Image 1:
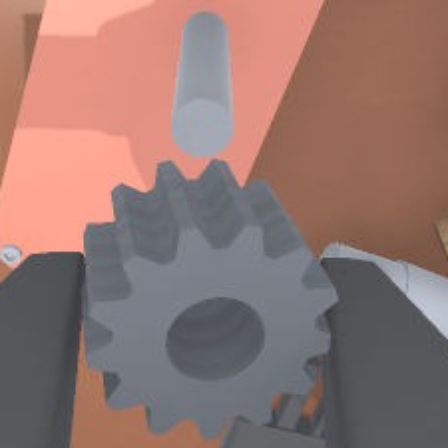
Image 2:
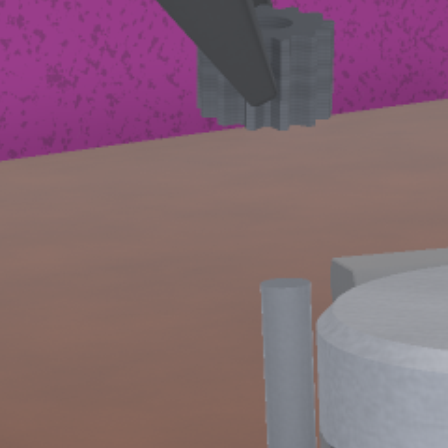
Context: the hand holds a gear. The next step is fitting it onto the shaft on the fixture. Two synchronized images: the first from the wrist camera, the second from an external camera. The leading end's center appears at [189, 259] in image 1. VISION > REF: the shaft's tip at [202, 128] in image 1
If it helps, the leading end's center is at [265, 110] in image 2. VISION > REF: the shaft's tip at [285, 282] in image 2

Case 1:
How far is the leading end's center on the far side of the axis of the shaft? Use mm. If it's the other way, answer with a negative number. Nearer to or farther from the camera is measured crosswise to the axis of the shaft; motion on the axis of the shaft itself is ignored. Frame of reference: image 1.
+2
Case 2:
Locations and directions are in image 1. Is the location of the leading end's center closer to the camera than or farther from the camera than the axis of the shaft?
farther
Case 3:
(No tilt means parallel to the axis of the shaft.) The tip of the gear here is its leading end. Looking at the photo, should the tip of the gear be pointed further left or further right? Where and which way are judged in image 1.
It should be pointed further right.
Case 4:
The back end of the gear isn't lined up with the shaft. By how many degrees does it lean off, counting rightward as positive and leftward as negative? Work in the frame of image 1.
+10°
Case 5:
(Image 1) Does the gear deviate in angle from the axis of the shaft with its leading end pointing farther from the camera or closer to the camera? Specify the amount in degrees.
farther, 4°
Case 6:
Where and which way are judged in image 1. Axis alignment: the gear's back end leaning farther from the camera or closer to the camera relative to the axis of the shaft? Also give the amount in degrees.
closer, 4°
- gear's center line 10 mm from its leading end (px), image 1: [205, 310]
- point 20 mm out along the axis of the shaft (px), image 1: [200, 197]
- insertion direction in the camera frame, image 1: [0.01, -0.53, 0.85]
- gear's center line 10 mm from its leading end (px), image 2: [265, 51]
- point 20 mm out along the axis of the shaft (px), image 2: [280, 166]
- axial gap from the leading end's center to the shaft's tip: 29 mm
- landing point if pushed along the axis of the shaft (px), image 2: [272, 281]
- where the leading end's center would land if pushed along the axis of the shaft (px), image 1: [194, 144]
